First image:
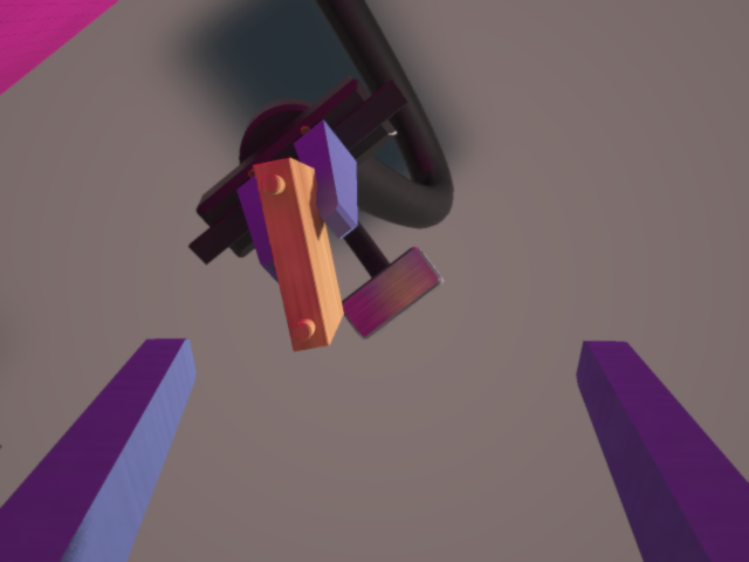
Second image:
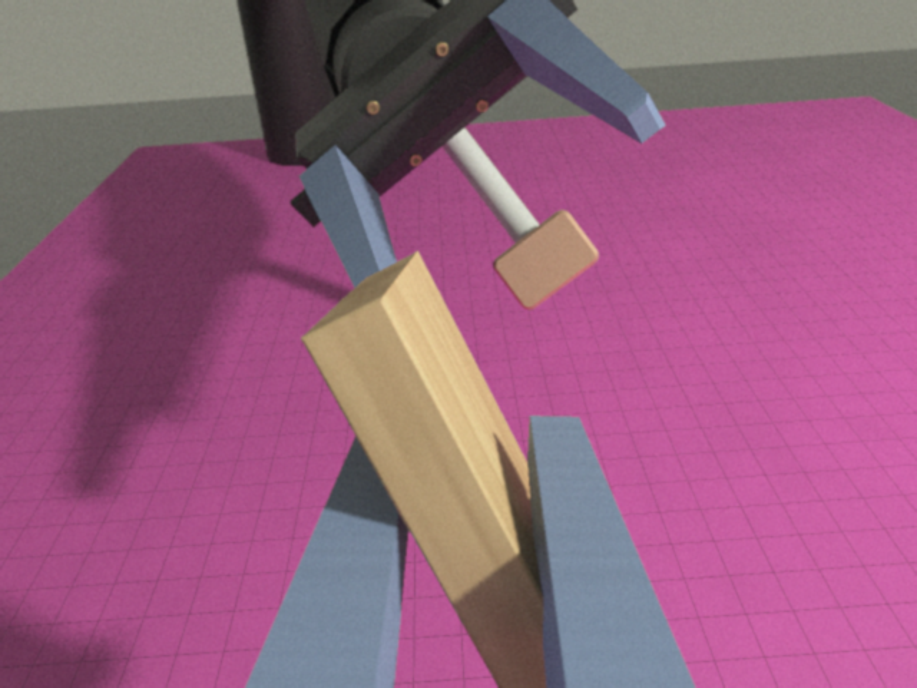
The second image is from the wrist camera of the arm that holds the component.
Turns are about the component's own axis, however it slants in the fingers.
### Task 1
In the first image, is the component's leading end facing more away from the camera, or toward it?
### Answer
toward
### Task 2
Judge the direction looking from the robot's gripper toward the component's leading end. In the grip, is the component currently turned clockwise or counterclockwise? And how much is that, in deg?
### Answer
27° counterclockwise
